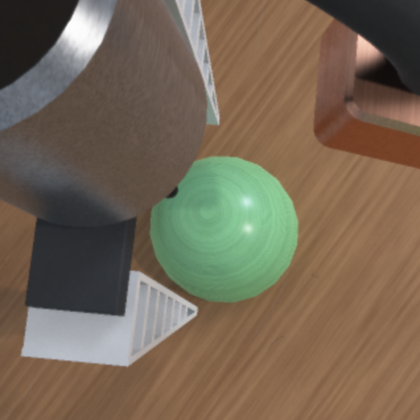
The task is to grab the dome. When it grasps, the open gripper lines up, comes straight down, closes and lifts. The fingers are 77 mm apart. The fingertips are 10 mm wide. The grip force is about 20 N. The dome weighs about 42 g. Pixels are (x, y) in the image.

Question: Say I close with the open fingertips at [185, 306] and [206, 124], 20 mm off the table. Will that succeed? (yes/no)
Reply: no
